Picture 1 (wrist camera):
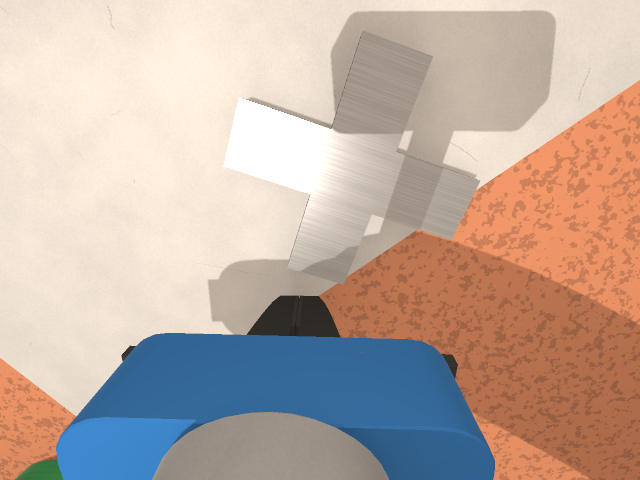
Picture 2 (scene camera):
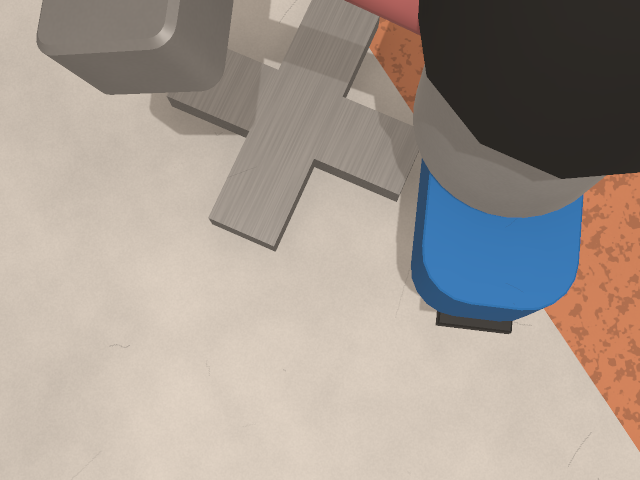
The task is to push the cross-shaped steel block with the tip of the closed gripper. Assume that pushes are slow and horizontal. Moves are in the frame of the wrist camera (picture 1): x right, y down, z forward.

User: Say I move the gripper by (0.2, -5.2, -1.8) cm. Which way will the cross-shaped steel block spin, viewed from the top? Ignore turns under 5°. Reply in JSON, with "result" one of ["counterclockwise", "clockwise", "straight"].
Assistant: {"result": "clockwise"}

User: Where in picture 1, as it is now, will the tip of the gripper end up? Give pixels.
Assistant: (302, 195)

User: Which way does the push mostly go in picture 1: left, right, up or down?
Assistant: up

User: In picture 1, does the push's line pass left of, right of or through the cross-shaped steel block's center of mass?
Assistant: Left of it
